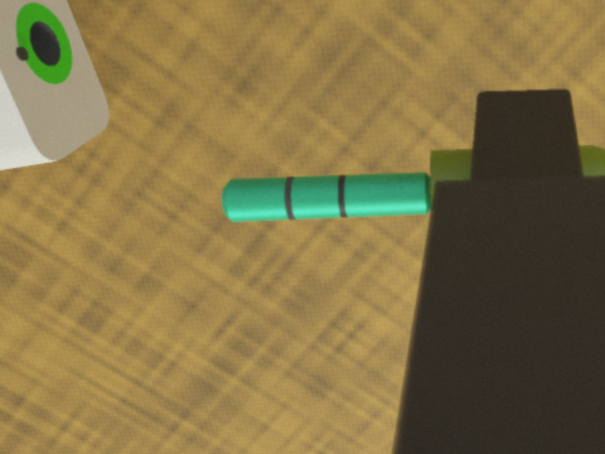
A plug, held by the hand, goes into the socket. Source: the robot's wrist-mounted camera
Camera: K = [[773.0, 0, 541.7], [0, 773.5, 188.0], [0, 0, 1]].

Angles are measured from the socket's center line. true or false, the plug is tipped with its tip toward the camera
true
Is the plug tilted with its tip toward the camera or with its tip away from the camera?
It's tilted 6.6° with its tip toward the camera.
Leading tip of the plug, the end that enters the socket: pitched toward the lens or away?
Toward the lens
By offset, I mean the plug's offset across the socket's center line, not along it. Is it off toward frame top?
No
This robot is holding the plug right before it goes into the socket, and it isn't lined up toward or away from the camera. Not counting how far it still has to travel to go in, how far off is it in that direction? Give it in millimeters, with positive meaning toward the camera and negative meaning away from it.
+5.5 mm
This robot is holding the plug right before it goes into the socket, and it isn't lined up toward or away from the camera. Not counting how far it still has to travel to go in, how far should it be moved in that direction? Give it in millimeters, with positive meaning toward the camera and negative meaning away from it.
-5.5 mm
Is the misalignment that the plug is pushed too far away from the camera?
No
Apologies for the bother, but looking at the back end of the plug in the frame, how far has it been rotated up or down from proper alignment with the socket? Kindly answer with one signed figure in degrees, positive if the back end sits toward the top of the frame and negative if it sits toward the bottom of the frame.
-7.9°
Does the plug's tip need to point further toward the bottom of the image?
Yes
